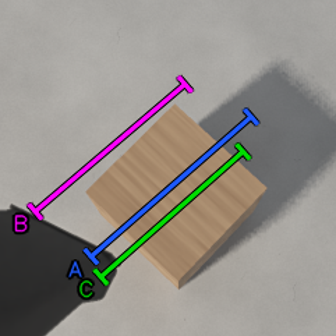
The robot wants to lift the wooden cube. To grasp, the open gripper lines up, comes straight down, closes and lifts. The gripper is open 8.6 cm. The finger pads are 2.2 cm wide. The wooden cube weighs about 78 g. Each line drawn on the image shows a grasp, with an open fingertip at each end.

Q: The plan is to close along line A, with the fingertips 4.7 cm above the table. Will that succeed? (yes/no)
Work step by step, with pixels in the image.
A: Open fingertips: (91, 256) and (251, 116)
Way in: clear.
The fingers overlap it by 0.4 cm from their tips.
Width at the pads: 5.1 cm
Once gripped, the pads press on it head-on.
Weight: about 78 g
Center of mass: (176, 202), 0.3 cm horizontally from the middle of where it's gripped
The pads can hold that.
Answer: yes
